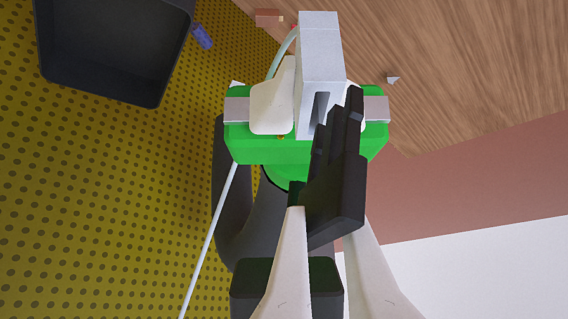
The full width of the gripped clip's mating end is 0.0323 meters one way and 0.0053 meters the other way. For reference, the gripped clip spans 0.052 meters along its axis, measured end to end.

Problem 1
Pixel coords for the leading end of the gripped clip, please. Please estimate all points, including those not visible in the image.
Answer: [337, 109]

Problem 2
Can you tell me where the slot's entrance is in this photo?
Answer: [317, 115]

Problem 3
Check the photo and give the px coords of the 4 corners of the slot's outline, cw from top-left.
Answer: [315, 91], [330, 91], [319, 134], [307, 134]

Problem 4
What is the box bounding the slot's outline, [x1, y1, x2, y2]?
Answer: [307, 91, 330, 134]

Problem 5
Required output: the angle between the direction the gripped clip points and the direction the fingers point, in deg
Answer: 11 degrees

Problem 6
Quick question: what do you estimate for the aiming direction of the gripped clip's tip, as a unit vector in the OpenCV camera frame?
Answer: [0.18, -0.84, 0.51]

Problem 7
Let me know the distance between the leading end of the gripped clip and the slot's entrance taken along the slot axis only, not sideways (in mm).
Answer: 12.0 mm

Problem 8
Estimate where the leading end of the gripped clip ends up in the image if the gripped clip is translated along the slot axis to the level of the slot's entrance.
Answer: [334, 85]

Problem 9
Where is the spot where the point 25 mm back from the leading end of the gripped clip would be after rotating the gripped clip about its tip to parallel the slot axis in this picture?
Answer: [344, 167]

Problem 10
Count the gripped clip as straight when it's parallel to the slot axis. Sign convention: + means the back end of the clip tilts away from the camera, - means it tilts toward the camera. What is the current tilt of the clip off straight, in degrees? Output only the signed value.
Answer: -5

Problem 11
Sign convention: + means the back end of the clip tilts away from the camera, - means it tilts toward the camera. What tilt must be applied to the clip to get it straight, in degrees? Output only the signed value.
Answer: +5

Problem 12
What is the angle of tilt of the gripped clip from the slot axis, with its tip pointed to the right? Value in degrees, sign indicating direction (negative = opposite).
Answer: 10

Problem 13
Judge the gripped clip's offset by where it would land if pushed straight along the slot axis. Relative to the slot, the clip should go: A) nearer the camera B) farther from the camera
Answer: B

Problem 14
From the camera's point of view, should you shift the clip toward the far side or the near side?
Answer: The far side

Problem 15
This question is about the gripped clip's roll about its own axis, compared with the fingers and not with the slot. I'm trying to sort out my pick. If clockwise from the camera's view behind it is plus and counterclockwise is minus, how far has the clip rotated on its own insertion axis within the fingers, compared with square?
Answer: 20°

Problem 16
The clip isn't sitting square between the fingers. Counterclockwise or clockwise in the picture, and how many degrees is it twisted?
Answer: Clockwise, 20°

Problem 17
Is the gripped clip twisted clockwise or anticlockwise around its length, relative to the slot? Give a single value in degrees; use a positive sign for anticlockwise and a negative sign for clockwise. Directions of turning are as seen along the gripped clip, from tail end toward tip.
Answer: -18

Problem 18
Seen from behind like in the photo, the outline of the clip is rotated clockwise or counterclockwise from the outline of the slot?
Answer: clockwise
